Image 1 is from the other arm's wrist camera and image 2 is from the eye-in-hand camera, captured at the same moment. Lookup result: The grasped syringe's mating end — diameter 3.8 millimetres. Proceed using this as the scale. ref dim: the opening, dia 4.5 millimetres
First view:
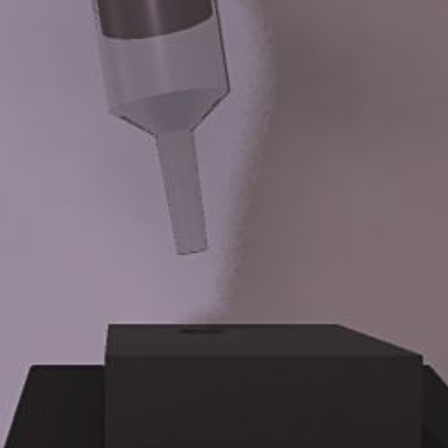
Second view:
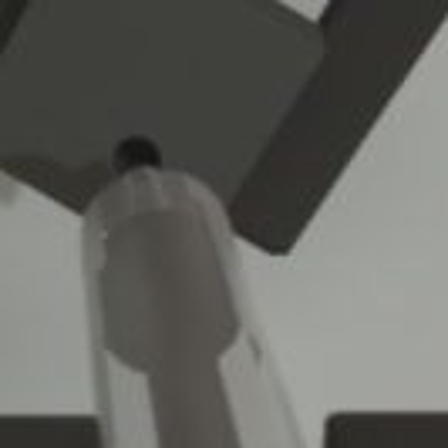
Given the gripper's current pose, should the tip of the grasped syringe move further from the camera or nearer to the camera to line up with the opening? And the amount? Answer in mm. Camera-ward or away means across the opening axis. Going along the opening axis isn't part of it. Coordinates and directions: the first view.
0.6 mm further
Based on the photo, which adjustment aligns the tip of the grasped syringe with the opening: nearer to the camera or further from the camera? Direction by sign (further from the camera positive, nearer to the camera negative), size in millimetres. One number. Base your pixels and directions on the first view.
0.6
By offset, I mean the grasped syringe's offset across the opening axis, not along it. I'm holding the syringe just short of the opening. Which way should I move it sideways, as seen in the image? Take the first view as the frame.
Right.
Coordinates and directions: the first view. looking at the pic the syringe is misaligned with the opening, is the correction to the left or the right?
to the right
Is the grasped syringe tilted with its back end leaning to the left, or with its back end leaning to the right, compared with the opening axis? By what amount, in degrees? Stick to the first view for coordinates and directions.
9.2 deg left
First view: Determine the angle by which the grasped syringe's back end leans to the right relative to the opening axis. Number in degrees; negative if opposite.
-9.2
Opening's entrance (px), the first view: [201, 331]
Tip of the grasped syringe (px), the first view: [192, 252]
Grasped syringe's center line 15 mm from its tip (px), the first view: [168, 99]
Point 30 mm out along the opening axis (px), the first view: [203, 23]
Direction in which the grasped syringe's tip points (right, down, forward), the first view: [0.16, 0.98, 0.08]
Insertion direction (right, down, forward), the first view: [0.00, 1.00, 0.07]
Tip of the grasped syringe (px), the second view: [141, 182]
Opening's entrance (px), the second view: [136, 160]
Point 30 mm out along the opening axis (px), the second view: [104, 255]
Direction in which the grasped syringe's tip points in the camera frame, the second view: [0.02, -0.37, 0.93]
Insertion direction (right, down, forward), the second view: [0.16, -0.30, 0.94]
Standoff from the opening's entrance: 7.8 mm
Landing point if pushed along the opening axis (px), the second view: [148, 161]
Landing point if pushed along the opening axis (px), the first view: [192, 332]
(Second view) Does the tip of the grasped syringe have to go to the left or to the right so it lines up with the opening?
Left
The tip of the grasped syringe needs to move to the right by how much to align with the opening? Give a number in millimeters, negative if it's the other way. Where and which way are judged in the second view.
-1.1
